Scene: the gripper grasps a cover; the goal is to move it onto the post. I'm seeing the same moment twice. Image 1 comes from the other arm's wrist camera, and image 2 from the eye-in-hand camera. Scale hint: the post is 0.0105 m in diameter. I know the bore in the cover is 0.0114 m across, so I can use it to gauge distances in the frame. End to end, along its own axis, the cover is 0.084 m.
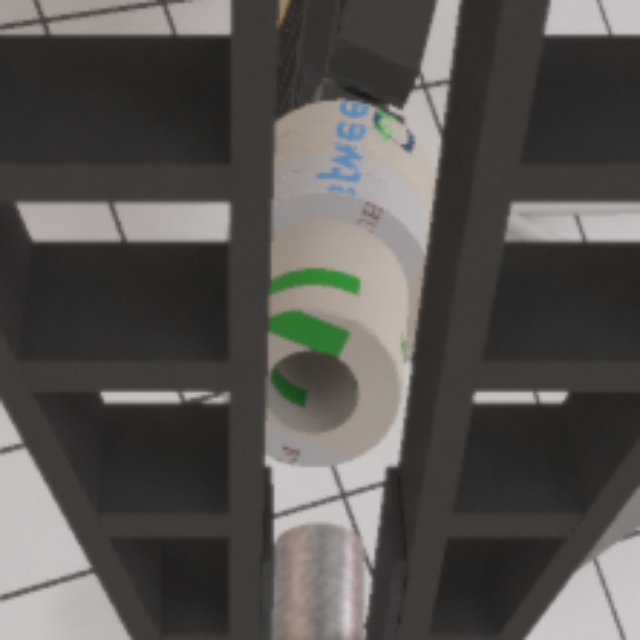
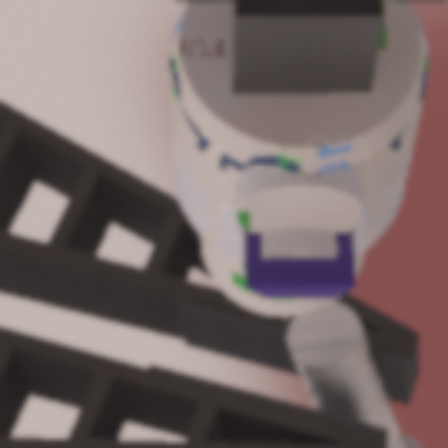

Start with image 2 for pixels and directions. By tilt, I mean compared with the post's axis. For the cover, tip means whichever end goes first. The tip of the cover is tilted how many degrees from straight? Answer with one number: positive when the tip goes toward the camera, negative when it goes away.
-13°
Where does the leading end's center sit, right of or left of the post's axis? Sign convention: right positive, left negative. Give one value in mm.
-0.5
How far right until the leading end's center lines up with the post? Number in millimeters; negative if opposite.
0.5
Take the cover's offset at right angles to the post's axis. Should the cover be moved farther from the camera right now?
No
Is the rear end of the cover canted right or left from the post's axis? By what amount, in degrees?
right, 11°
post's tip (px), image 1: (318,550)
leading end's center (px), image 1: (311,393)
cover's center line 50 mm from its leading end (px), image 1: (337,193)
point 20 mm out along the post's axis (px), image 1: (322,410)
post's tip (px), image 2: (324,334)
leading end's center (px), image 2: (283,240)
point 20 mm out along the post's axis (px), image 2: (293,256)
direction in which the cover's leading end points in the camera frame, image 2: [-0.01, 0.54, 0.84]
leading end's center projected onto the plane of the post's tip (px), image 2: (315,323)
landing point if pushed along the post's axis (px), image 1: (306,540)
